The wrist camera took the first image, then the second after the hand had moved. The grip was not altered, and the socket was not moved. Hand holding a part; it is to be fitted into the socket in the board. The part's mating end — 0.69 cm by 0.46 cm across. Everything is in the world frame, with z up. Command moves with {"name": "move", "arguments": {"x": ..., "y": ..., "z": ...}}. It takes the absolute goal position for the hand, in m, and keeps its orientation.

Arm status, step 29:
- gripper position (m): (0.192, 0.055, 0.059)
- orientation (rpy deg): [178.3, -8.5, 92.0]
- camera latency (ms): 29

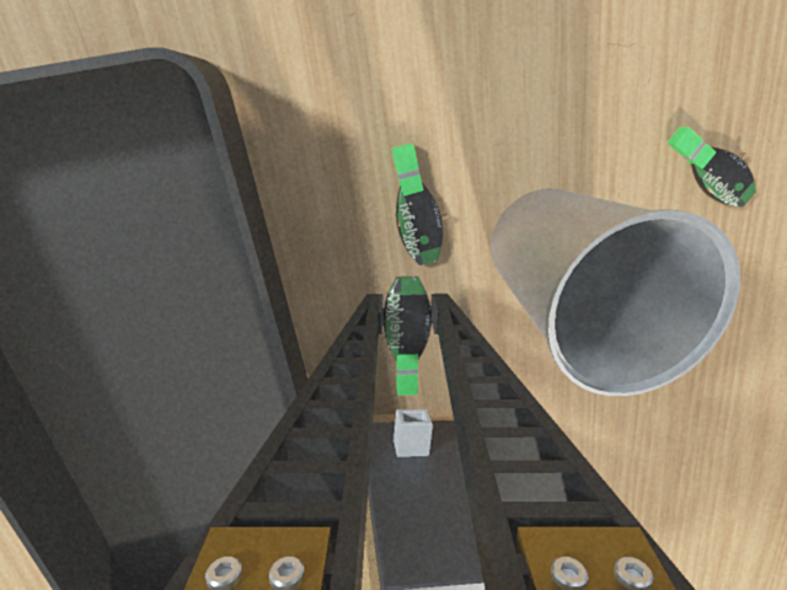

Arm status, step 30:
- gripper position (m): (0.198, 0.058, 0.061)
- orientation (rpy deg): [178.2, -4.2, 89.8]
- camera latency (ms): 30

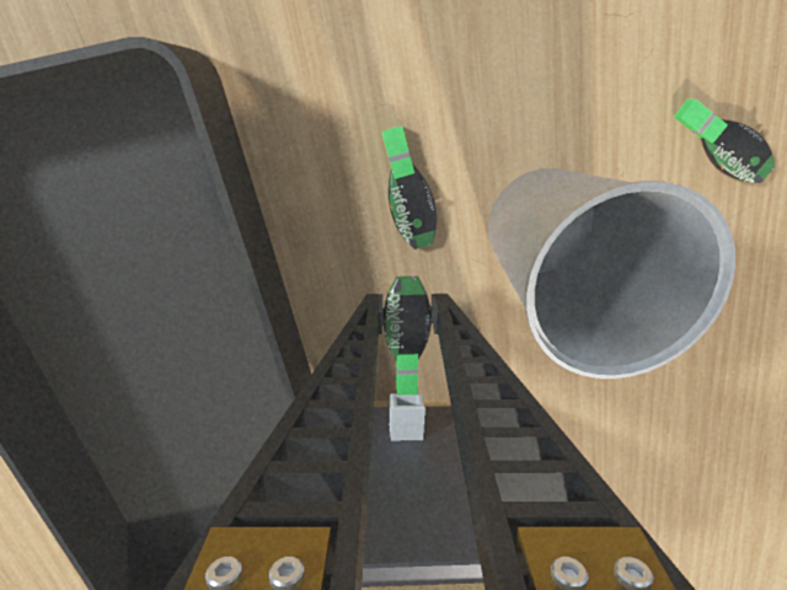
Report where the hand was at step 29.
(0.192, 0.055, 0.059)
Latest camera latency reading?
30 ms
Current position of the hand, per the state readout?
(0.198, 0.058, 0.061)
